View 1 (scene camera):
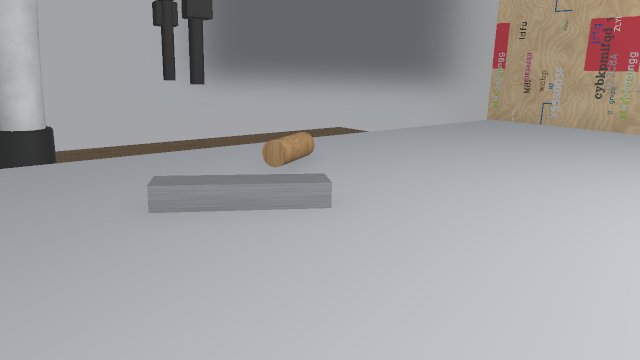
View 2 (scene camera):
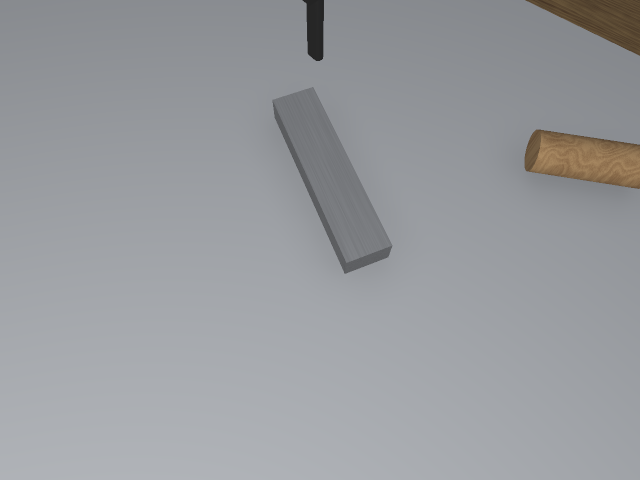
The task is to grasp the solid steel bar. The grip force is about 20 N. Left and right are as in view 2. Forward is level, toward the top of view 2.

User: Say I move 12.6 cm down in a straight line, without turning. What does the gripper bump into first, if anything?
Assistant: The solid steel bar
